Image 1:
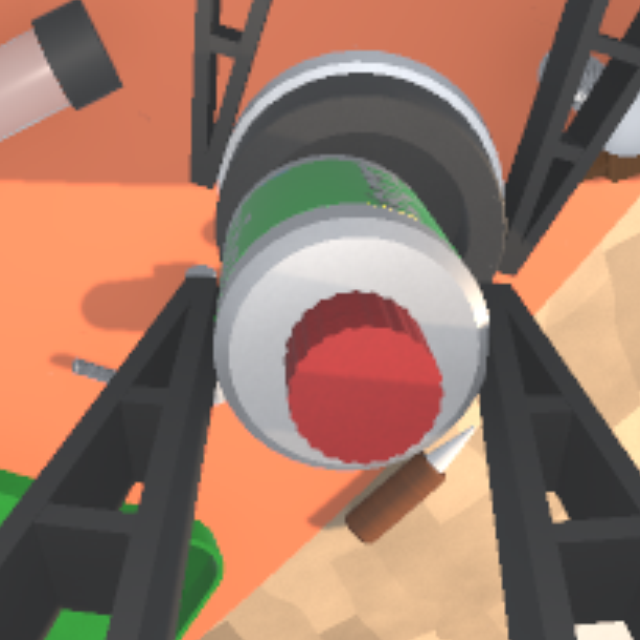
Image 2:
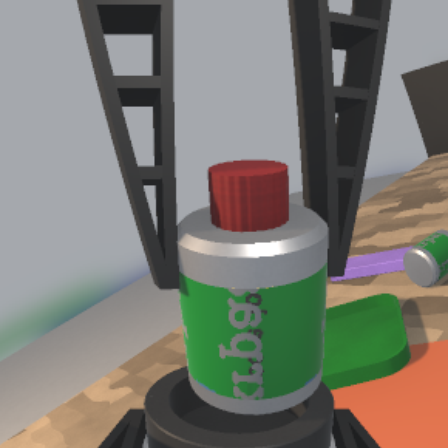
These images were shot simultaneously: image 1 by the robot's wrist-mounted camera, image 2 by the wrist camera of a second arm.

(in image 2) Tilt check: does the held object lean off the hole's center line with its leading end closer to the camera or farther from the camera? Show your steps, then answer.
If it were straight, the held object would be seen about 64° from end-on
It's seen about 53° from end-on
Its back end leans 64 - 53 = 11° closer to the camera, so its leading end points farther from the camera
Final answer: farther

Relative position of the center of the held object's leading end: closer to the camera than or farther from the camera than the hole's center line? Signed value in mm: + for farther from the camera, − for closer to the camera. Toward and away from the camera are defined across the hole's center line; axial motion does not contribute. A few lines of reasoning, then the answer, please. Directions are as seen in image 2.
Image 2: leading end at [255, 376], hole at [239, 395]
Image 1: leading end at [329, 254], hole at [360, 234]
Let g be the gap along the axis, d the offset away from image 2's camera, and s the offset to the right in image 2
s ≈ 4.3 mm
In image 2 it looks 5.3 mm out along the axis: 0.88 g + 0.47 d - 0.01 s = 5.3
In image 1 it looks 3.4 mm out along the axis: 0.44 g + 0.85 d - 0.29 s = 3.4
Solving: g = 4.4 mm, d = 3.2 mm
Final answer: 3.2

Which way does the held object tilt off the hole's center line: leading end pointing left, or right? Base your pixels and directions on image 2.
right

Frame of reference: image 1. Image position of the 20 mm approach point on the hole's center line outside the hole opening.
[360, 291]

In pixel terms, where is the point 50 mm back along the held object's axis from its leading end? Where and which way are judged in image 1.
[360, 376]

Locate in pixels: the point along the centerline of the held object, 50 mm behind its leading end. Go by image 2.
[249, 193]

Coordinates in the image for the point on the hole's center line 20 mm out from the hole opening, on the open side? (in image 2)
[239, 325]

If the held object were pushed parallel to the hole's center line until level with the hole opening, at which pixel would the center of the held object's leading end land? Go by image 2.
[255, 390]

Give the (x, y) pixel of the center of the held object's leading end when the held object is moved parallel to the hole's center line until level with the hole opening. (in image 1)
[330, 243]

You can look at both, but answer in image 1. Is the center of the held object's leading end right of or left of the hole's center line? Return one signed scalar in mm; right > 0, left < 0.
-5.1

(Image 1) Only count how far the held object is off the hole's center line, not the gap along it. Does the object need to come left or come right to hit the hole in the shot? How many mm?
Right, 5.1 mm
